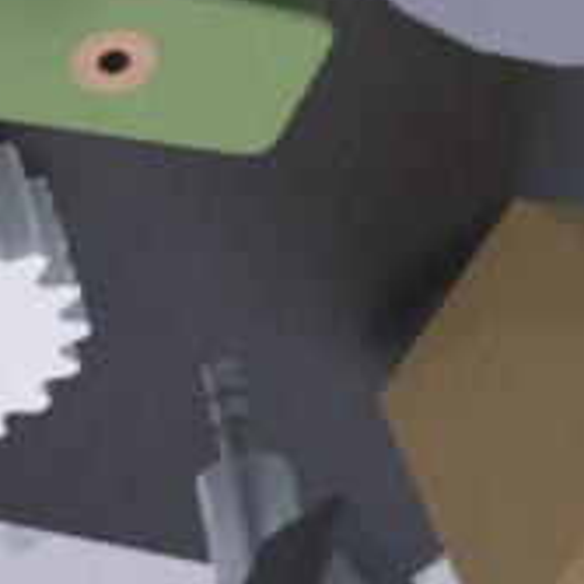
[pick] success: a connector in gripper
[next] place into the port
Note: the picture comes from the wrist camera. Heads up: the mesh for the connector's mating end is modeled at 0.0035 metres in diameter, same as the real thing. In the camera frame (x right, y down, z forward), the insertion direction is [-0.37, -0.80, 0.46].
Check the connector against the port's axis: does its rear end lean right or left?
left
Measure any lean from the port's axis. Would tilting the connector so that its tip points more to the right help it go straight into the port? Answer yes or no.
no
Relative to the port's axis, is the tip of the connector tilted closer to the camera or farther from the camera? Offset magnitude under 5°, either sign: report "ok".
ok
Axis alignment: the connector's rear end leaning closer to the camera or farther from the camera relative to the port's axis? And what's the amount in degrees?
farther, 3°
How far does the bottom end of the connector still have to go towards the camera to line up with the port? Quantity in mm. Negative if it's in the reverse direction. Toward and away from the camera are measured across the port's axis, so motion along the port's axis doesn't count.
0.6
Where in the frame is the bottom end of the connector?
[219, 362]
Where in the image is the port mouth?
[113, 61]
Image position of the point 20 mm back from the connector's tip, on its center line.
[255, 528]
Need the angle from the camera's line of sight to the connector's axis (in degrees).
58°
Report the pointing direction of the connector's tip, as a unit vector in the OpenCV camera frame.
[-0.28, -0.85, 0.44]
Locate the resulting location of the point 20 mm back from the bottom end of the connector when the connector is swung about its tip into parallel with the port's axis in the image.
[273, 519]
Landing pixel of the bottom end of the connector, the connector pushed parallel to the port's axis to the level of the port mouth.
[118, 64]
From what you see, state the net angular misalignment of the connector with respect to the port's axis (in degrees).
6°
